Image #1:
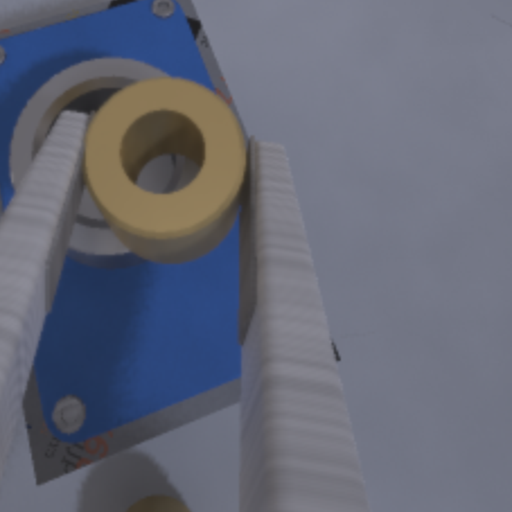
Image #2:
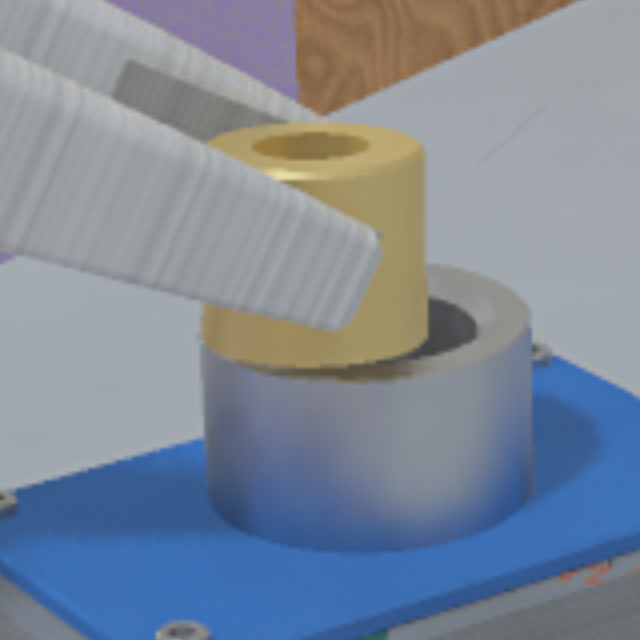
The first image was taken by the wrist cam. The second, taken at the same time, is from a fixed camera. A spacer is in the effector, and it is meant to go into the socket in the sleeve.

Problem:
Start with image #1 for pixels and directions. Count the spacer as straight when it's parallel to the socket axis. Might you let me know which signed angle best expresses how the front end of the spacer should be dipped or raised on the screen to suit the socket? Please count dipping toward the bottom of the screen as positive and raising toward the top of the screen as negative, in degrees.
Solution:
-2°
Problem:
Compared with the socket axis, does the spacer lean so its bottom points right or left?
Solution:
Right
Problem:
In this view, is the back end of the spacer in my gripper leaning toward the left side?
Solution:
Yes
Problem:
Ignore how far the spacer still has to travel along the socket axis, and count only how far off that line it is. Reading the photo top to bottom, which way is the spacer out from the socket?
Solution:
Toward the bottom
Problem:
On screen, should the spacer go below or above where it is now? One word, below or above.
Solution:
above
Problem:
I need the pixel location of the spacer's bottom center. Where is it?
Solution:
(171, 189)
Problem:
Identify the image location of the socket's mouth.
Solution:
(109, 147)
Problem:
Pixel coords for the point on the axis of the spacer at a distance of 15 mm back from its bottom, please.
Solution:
(166, 166)
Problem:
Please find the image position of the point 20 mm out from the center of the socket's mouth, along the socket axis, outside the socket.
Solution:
(102, 116)
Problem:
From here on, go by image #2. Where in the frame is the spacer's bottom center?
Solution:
(315, 334)
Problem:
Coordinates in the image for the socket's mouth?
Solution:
(364, 317)
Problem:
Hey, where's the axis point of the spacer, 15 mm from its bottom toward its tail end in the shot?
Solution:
(312, 219)
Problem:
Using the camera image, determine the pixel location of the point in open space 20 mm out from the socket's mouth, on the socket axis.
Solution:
(359, 171)
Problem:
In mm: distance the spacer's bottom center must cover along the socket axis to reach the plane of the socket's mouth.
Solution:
3.8 mm
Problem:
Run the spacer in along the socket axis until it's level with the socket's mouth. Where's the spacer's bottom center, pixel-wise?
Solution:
(316, 362)
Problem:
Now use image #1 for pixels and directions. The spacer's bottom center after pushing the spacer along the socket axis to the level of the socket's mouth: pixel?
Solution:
(170, 193)
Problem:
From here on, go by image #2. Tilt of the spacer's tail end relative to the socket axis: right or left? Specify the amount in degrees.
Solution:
Right, 1°
